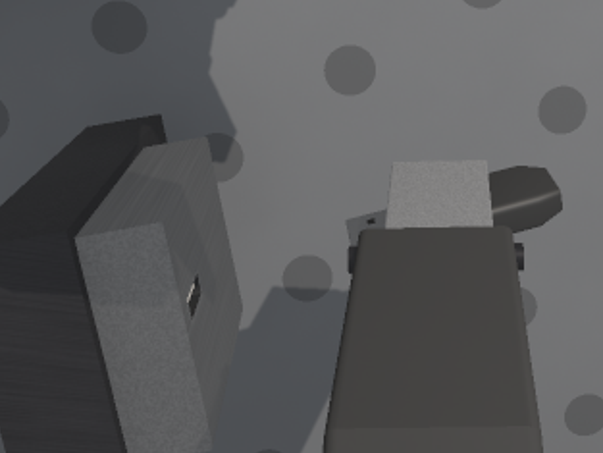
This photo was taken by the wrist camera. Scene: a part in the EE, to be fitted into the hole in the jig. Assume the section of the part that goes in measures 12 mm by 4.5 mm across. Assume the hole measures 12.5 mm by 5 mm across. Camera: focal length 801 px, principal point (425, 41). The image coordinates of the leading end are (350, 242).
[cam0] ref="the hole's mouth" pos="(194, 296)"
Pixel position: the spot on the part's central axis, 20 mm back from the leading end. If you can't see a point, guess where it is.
(434, 220)
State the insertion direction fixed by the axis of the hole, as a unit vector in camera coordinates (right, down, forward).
[-0.98, 0.17, -0.09]
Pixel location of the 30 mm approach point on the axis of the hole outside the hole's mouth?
(330, 269)
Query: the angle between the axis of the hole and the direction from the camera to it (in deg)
77
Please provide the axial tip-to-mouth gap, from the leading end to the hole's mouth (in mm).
35.1
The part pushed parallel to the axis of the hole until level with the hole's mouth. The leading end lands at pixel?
(194, 272)
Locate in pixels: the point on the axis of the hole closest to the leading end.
(353, 265)
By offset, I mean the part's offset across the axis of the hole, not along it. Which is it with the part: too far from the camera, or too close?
Too far from the camera, 2.9 mm.
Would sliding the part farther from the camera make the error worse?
Yes
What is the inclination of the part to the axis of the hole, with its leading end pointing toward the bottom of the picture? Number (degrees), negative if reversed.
4
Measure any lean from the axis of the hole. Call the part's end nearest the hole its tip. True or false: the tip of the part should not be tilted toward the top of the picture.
False
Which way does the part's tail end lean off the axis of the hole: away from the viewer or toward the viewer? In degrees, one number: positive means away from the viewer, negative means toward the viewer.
2
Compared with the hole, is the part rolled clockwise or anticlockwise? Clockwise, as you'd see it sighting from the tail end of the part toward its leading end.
Anticlockwise
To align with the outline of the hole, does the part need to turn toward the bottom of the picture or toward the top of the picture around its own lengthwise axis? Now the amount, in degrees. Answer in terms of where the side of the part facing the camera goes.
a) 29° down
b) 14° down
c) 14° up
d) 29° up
c
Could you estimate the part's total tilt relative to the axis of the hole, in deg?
4
